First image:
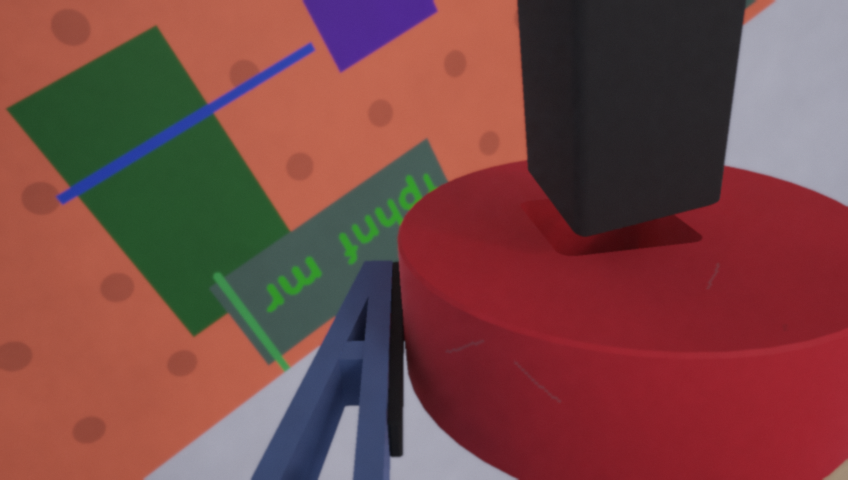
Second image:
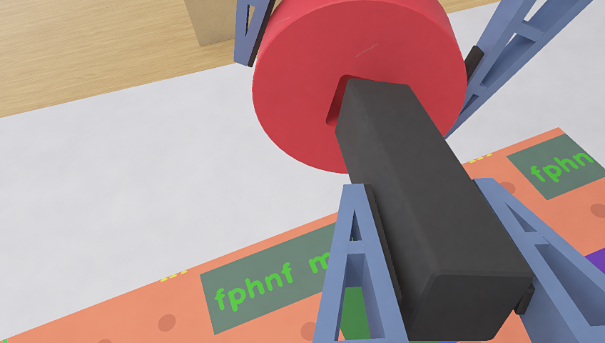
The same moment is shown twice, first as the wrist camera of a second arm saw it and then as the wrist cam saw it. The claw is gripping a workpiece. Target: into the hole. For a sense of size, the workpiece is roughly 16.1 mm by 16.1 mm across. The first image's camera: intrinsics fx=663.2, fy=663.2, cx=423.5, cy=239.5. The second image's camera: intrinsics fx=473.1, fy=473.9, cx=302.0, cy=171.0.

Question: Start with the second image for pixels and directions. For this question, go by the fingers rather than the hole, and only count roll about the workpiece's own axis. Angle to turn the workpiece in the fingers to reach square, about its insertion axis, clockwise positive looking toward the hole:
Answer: -11°
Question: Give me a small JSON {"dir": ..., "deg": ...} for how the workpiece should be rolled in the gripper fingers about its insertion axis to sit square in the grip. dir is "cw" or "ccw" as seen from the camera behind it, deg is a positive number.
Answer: {"dir": "ccw", "deg": 11}
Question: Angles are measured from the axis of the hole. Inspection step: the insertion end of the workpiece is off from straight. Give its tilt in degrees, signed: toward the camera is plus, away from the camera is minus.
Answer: -7°
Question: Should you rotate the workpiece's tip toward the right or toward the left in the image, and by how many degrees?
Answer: Toward the right, 11°
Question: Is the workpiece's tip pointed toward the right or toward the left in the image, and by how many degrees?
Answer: Toward the left, 11°
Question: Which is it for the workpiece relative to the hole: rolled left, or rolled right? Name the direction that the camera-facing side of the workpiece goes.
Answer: Left
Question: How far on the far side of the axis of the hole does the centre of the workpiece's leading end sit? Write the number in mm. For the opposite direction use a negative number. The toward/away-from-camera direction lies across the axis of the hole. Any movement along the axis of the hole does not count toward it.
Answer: -3.2
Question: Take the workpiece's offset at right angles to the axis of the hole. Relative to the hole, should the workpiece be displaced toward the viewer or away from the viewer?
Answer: Away from the viewer
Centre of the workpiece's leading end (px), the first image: (617, 185)
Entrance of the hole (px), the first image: (604, 219)
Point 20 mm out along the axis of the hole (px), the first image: (616, 50)
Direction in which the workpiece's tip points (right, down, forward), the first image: [0.15, 0.80, 0.58]
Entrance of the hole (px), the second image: (363, 106)
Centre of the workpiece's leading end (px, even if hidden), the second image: (371, 109)
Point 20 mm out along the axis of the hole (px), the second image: (367, 159)
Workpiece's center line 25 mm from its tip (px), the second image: (399, 169)
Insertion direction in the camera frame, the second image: [0.05, -0.71, 0.71]
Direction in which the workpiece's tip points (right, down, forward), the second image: [-0.12, -0.59, 0.80]
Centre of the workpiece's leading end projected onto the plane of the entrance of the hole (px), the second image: (370, 96)
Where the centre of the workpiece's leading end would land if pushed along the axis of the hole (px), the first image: (613, 232)
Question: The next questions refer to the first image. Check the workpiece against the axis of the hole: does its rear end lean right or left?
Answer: Left
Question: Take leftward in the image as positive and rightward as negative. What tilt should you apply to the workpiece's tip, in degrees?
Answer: 2°
